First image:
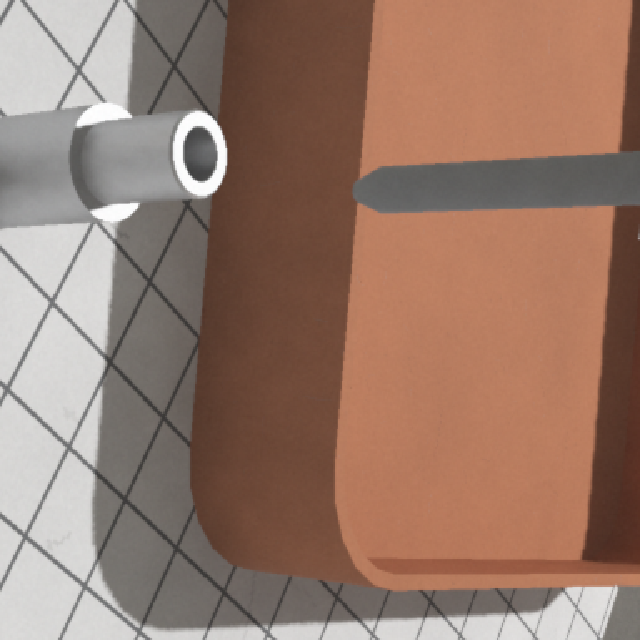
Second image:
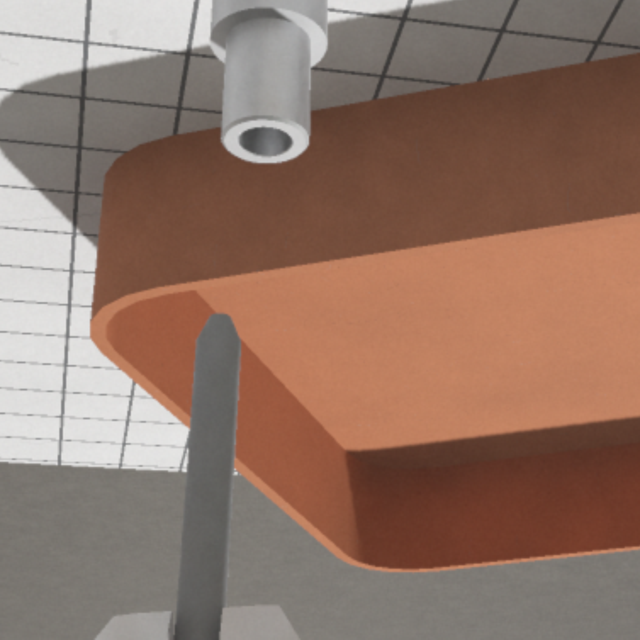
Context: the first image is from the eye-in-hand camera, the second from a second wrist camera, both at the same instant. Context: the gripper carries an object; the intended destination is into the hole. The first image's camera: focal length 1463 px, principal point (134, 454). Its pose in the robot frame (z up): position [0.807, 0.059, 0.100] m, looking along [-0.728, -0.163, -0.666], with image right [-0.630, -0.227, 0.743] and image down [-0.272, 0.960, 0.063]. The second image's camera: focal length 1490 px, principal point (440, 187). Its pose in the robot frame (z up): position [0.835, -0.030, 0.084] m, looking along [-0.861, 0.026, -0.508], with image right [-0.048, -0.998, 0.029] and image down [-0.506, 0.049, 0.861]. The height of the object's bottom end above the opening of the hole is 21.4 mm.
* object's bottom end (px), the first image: (358, 191)
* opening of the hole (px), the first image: (200, 154)
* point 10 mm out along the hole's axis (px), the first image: (269, 147)
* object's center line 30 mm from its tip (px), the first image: (627, 178)
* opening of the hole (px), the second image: (265, 142)
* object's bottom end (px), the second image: (220, 317)
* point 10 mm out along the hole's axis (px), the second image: (262, 215)
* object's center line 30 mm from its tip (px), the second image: (202, 583)
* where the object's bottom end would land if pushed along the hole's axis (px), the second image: (228, 156)
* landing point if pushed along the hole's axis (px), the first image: (205, 201)
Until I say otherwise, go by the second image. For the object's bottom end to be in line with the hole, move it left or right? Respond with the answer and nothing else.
right
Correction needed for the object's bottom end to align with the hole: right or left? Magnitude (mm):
right, 4 mm
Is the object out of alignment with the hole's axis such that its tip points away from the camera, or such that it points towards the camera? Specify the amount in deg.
towards, 0.7°
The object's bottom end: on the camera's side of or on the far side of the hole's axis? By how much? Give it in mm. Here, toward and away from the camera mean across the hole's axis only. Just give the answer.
far side, 4 mm
